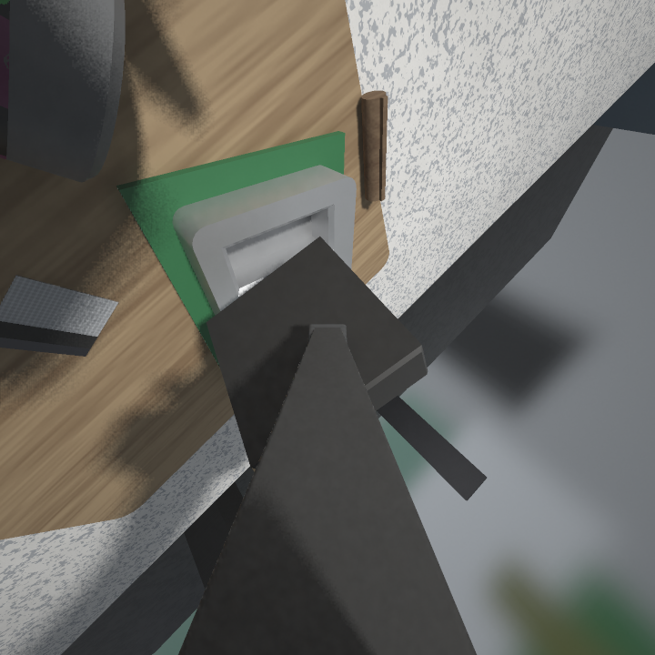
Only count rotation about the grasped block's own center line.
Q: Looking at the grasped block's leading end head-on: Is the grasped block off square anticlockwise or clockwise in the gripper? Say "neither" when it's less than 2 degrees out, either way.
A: Clockwise

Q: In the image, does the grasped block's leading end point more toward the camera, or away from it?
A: Away

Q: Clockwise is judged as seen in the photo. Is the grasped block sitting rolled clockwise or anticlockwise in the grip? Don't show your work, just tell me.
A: Anticlockwise
